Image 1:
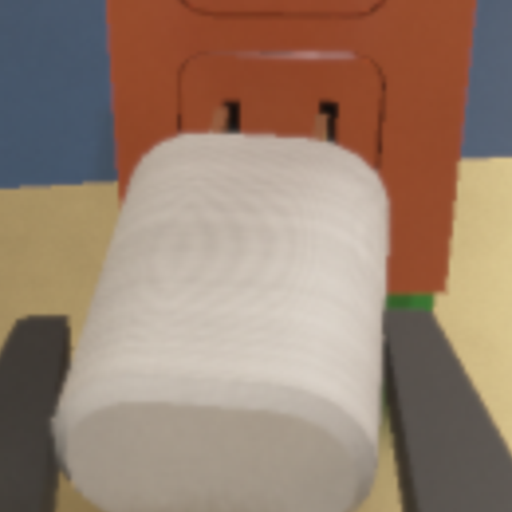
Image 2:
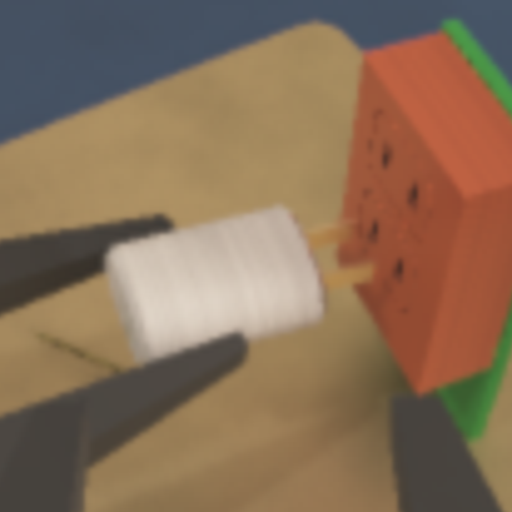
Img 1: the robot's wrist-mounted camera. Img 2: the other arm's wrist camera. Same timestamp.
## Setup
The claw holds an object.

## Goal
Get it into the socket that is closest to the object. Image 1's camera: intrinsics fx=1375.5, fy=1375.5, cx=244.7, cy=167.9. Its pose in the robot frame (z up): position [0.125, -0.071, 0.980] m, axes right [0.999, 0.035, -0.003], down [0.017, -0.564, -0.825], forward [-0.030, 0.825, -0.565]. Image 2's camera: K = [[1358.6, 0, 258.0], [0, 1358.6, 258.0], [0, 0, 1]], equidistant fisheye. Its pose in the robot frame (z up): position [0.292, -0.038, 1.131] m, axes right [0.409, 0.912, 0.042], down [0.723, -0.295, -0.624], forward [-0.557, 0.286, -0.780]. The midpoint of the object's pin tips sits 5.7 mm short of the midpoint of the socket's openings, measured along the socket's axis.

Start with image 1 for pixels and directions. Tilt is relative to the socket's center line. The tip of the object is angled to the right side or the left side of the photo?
It is angled to the right side.
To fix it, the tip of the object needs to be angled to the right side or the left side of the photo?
It needs to be angled to the left side.
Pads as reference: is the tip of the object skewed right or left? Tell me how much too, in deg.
8° right
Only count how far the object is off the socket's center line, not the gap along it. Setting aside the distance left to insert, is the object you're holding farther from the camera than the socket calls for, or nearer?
Nearer
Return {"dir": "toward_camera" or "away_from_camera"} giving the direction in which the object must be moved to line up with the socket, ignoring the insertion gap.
{"dir": "away_from_camera"}
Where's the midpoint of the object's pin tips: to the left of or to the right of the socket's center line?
left
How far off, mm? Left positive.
1.1 mm
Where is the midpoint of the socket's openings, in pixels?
(280, 123)
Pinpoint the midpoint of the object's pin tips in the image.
(271, 131)
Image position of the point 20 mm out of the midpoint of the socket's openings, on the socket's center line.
(277, 213)
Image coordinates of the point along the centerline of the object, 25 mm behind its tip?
(250, 249)
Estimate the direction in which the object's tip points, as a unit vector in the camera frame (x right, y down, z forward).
[0.11, -0.56, 0.82]
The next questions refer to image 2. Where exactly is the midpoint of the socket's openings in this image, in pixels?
(386, 250)
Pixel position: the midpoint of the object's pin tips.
(364, 248)
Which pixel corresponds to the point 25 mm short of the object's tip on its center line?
(264, 273)
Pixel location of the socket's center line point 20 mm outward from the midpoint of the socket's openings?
(310, 276)
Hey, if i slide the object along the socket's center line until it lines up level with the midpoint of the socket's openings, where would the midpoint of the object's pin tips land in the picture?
(385, 241)
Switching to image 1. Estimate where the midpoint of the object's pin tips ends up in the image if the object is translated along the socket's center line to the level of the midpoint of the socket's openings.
(272, 107)
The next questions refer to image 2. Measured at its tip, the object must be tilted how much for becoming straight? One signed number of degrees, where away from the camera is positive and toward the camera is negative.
+2°
